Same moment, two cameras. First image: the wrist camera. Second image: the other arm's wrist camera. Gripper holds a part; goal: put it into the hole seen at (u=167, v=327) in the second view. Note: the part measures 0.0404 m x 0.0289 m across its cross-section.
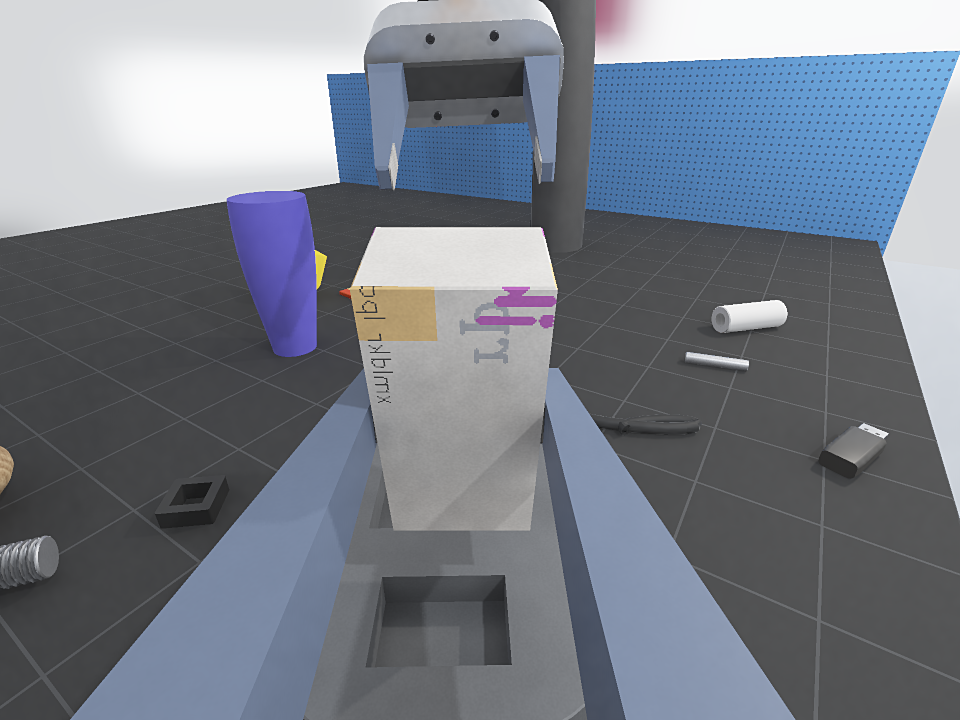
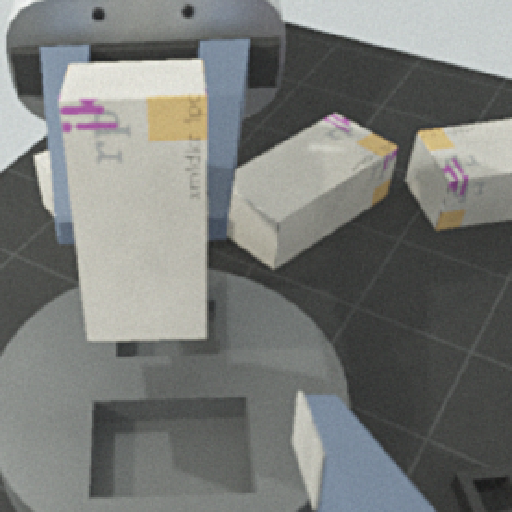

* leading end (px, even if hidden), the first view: (463, 490)
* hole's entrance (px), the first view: (441, 617)
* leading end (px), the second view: (147, 315)
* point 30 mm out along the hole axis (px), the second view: (165, 272)
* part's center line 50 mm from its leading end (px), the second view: (140, 184)
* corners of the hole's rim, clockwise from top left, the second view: (117, 303), (215, 299), (220, 353), (116, 357)
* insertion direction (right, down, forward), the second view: [0.04, 0.63, 0.77]
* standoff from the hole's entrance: 30 mm
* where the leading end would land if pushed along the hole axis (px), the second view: (151, 370)
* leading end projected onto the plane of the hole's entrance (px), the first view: (464, 557)

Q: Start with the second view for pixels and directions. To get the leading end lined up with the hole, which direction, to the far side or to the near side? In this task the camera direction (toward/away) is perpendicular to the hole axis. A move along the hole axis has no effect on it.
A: far side

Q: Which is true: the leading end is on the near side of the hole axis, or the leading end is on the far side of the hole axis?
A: near side

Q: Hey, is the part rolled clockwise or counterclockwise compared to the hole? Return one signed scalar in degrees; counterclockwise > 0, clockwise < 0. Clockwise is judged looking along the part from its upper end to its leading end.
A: -1

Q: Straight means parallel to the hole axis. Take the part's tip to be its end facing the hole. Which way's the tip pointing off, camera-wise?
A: Toward the camera.

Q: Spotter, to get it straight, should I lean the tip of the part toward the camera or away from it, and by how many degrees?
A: Away from the camera, 11°

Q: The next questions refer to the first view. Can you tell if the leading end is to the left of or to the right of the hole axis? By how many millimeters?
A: right, 8 mm

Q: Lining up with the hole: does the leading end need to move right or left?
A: left
